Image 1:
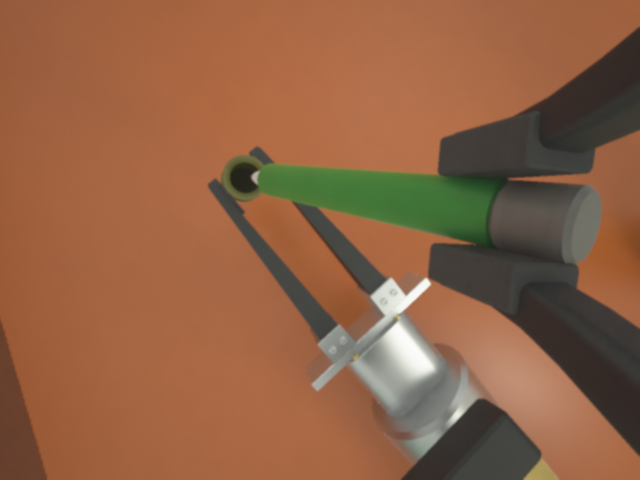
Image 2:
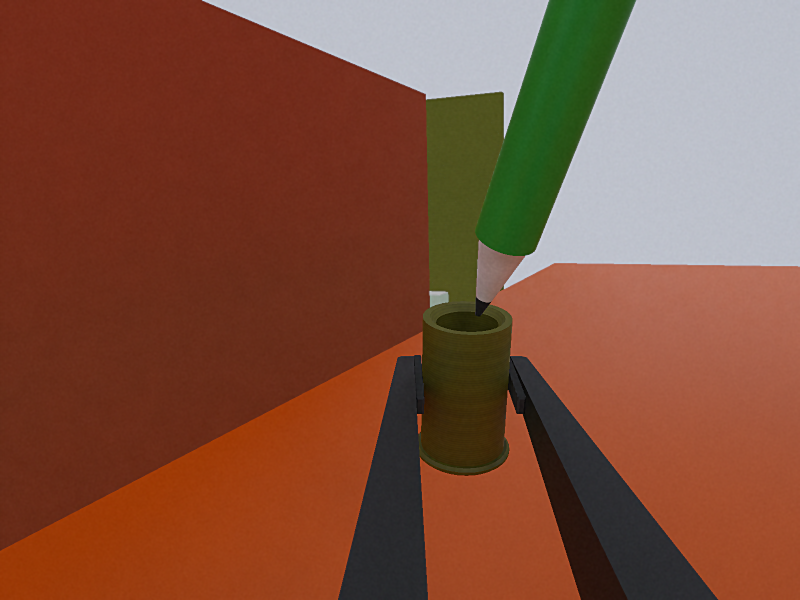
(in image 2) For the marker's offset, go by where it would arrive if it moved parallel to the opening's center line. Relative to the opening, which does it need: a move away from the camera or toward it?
away
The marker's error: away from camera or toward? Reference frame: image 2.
Toward the camera.
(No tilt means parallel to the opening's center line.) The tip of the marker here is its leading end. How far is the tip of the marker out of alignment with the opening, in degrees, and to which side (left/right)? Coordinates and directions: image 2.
14 degrees, left
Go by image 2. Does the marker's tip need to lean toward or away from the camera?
It needs to lean toward the camera.
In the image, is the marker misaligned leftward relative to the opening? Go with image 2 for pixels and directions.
No
